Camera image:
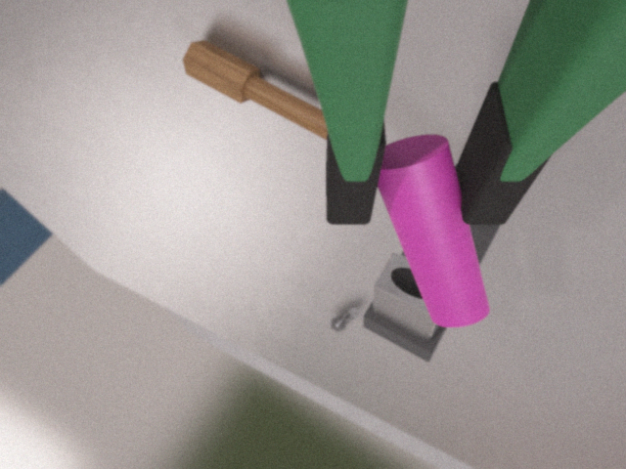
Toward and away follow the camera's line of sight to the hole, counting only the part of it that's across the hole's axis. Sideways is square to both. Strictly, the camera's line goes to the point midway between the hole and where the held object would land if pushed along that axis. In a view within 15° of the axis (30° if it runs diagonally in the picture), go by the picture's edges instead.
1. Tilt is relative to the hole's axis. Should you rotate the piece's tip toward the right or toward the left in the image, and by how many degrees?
Toward the left, 19°
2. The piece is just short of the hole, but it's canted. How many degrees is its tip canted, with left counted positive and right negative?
-19°
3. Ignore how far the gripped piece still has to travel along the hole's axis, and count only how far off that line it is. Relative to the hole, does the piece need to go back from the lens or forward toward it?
Back from the lens, 12 mm.
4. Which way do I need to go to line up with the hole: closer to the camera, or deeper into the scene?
Deeper into the scene.
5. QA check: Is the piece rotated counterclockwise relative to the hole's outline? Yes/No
Yes
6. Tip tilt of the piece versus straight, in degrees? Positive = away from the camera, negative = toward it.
-3°
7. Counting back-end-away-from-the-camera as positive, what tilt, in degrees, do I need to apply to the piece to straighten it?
-3 degrees
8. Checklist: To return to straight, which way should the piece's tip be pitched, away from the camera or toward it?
The tip should be pitched 3° away from the camera.
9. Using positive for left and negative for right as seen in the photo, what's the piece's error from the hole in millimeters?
-14 mm
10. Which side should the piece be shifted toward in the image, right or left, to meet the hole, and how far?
Left, 14 mm
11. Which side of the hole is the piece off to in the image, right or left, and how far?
Right, 14 mm
